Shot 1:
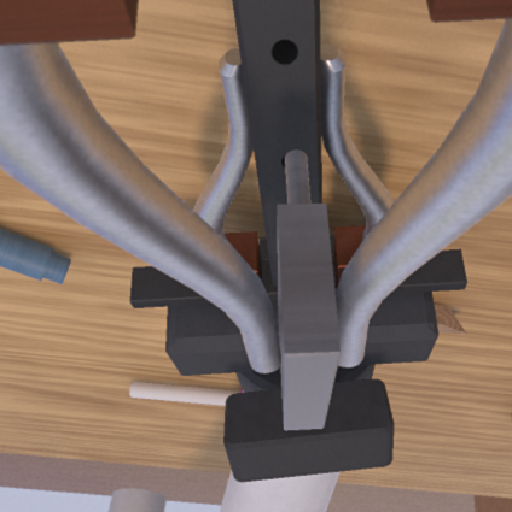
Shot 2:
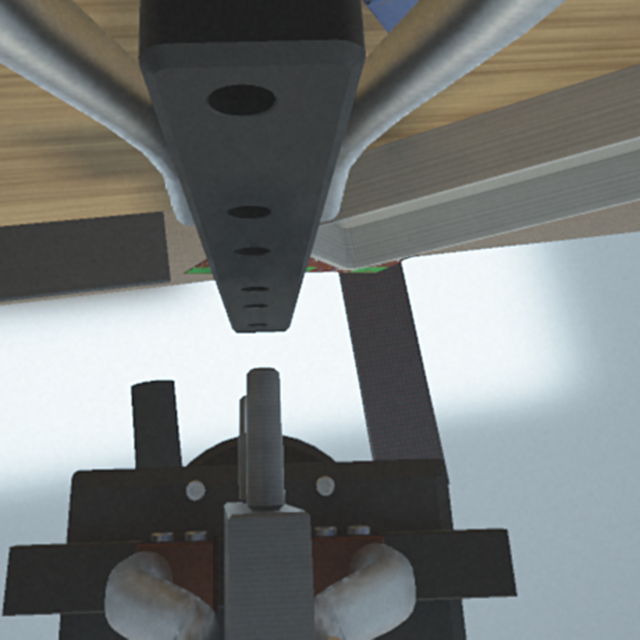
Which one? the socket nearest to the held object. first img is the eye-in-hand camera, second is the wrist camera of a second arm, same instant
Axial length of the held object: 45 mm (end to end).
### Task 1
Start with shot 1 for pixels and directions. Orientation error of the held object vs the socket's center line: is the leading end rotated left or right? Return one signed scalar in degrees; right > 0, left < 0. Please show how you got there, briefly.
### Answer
Leading end at (294, 202)
30 mm back along its center line: (302, 325)
If it were straight, that would be at (300, 319)
The difference has a component of 1.8 px right
At about 5.23 px/mm, that's 1.8 / 5.23 = 0.3 mm
Its tail end leans asin(0.3 / 30) = 1° that way, so its leading end points left
Answer: -1

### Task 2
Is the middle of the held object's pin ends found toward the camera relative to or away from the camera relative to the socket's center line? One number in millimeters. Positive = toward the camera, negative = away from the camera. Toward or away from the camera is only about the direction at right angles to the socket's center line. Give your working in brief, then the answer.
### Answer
Shot 1: leading end at (294, 202), socket at (289, 112)
Shot 2: leading end at (256, 384), socket at (253, 273)
Let g be the gap along the axis, d the offset away from shot 1's camera, and s the offset to the right in shot 1
s ≈ 0.1 mm
In shot 1 it looks 17.8 mm out along the axis: 0.61 g + 0.79 d = 17.8
In shot 2 it looks 15.6 mm out along the axis: 0.98 g - 0.22 d = 15.6
Solving: g = 17.9 mm, d = 8.7 mm
Answer: -8.7

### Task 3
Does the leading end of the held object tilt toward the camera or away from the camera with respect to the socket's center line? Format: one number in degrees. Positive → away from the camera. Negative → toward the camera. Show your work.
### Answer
If it were straight, the held object would be seen about 45° from end-on
It's seen about 50° from end-on
Its tail end leans 50 - 45 = 5° away from the camera, so its leading end points toward the camera
Answer: -5

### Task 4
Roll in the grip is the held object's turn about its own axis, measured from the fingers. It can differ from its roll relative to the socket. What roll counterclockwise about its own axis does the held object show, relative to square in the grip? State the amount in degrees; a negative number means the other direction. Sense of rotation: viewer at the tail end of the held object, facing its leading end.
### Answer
-4

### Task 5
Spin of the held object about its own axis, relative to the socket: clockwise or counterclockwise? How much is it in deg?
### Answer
Clockwise, 4°
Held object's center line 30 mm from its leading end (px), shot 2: (260, 631)
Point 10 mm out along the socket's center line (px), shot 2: (255, 335)
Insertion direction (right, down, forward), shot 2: [-0.04, -0.95, 0.29]
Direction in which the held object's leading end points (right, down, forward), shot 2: [-0.03, -0.93, 0.37]
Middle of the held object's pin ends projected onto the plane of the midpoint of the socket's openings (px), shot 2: (252, 260)
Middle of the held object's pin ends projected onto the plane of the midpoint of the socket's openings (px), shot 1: (291, 145)

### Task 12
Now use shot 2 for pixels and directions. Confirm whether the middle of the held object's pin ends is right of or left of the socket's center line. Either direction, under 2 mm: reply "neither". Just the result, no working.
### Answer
neither

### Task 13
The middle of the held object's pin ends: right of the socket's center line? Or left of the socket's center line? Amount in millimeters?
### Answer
0.0 mm
